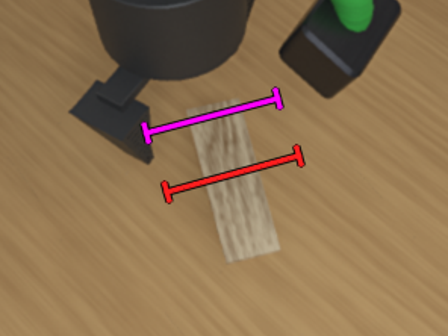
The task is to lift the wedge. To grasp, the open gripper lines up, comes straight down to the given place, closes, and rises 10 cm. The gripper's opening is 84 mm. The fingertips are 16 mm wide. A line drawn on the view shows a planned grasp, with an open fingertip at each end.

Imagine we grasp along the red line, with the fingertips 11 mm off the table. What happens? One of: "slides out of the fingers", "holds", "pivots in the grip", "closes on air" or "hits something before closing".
holds
